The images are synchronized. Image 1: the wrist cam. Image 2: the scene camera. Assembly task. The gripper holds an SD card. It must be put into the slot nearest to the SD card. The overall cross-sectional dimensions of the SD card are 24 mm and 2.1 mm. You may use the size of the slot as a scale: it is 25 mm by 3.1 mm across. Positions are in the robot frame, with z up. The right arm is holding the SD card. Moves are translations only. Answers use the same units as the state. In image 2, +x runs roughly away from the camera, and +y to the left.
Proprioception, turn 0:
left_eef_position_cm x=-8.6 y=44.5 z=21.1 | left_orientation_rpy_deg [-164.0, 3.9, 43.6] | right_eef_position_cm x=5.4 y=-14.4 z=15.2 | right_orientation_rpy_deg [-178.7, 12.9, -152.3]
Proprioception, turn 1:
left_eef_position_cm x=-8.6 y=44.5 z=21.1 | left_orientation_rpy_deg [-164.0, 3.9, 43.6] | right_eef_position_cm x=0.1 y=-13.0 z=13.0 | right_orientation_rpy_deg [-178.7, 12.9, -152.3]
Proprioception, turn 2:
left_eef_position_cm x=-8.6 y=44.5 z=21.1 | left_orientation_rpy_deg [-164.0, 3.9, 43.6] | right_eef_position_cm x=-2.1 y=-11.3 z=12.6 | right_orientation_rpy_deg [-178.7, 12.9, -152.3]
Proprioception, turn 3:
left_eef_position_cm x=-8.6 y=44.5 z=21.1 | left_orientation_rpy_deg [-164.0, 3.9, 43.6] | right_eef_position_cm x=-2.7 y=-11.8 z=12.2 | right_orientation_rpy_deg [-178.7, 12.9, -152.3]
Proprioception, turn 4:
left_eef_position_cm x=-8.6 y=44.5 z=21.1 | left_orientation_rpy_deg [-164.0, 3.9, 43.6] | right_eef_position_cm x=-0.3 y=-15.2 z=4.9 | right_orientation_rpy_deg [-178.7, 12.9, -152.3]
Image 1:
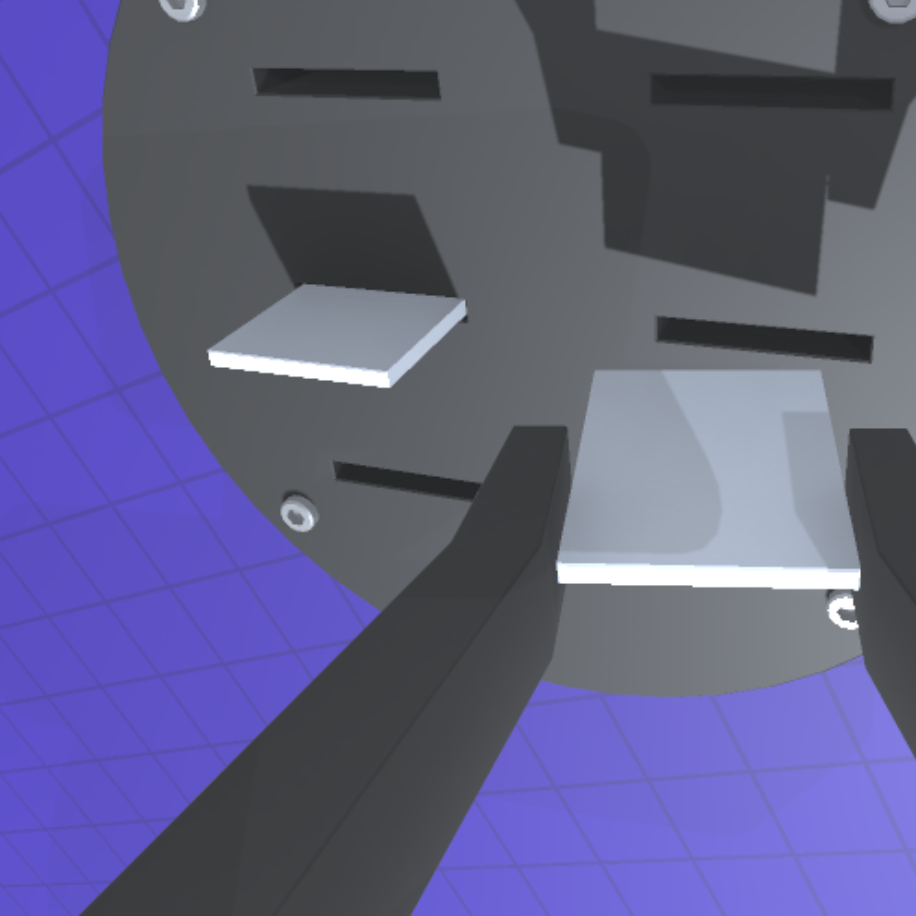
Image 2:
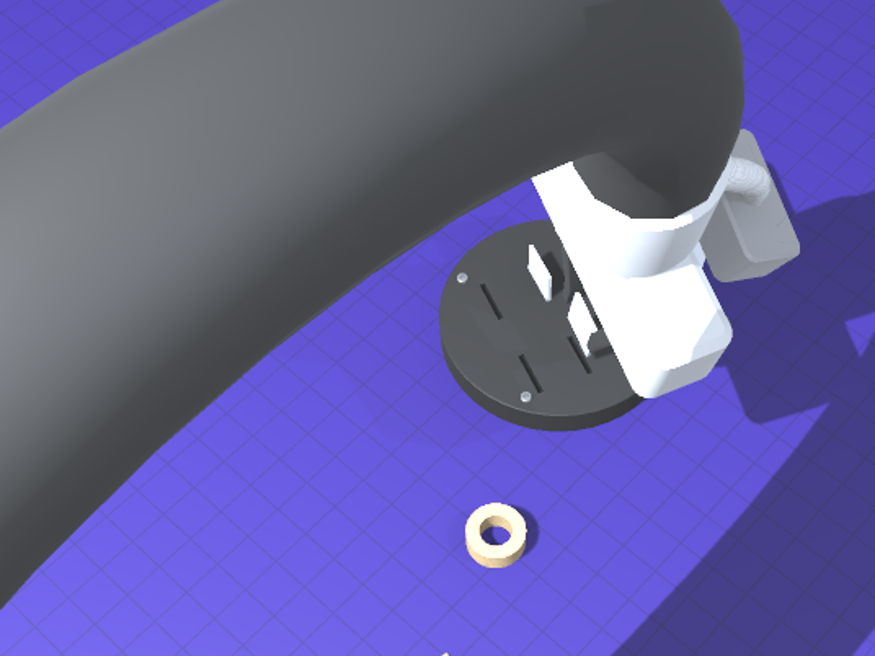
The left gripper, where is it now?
x=-8.6 y=44.5 z=21.1
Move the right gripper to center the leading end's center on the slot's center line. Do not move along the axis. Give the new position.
x=-0.7 y=-15.3 z=4.9
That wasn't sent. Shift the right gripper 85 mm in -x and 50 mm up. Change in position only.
x=-8.5 y=0.0 z=5.0
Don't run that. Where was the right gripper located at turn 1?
x=0.1 y=-13.0 z=13.0
